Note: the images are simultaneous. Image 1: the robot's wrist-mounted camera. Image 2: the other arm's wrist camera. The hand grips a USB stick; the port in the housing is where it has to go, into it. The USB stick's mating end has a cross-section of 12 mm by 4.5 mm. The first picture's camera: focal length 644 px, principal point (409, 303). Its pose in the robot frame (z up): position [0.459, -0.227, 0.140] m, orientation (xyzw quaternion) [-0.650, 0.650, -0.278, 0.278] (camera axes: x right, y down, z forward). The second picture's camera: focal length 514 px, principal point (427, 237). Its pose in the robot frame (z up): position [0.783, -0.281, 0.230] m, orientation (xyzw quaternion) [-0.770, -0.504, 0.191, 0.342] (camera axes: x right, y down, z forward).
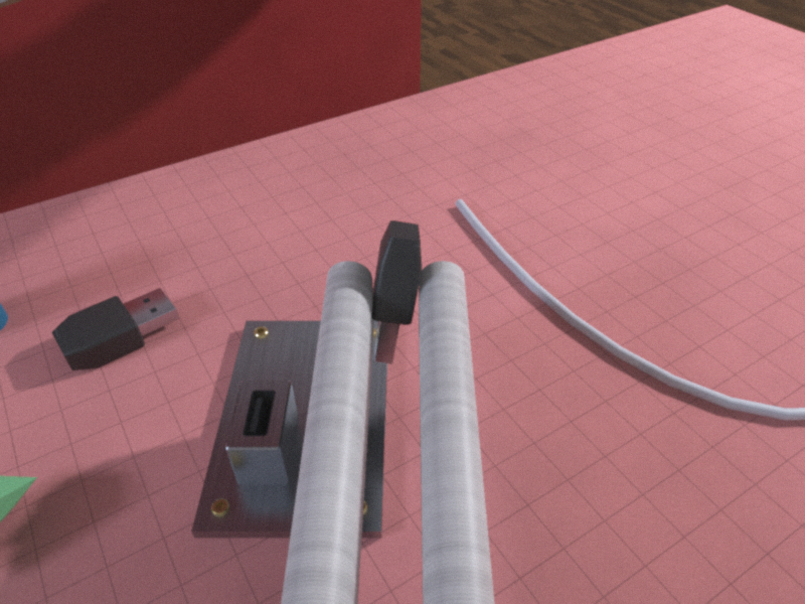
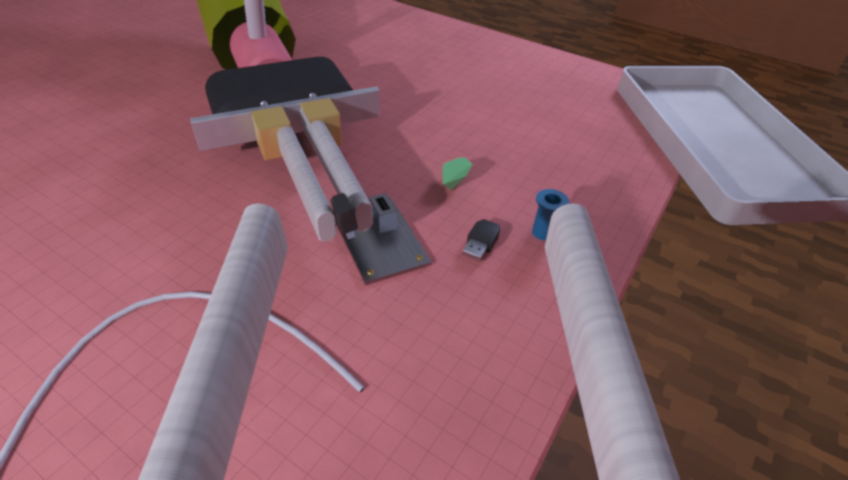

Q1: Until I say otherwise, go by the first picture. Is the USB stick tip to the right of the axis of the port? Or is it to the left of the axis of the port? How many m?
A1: 0.0313 m right
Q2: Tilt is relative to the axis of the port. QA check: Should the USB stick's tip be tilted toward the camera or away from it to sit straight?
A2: The tip should be tilted 16° away from the camera.
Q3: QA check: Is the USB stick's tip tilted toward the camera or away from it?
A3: The tip is tilted 16° toward the camera.
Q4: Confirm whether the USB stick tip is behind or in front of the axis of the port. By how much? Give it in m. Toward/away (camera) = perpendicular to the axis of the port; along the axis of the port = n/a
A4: 0.0108 m behind
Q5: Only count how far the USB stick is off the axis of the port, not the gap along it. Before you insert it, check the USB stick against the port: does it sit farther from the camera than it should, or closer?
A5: Farther
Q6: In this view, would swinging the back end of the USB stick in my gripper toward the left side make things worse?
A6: No
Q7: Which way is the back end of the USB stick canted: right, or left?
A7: It's canted right.
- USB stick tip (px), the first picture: (383, 351)
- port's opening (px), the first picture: (259, 412)
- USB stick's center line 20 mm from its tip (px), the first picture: (396, 278)
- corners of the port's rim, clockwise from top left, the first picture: (253, 391), (274, 391), (266, 435), (243, 435)
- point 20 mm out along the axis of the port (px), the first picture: (244, 354)
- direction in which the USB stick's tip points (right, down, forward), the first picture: [-0.17, 0.89, 0.42]
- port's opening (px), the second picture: (382, 203)
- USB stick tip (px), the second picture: (348, 229)
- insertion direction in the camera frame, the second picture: [-0.05, 0.72, 0.69]
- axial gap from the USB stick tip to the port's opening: 0.0023 m
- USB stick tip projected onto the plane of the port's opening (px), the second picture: (348, 232)
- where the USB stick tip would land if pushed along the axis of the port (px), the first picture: (384, 357)
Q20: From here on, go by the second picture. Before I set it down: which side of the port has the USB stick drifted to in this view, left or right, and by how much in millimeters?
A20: Left, 21.6 millimeters
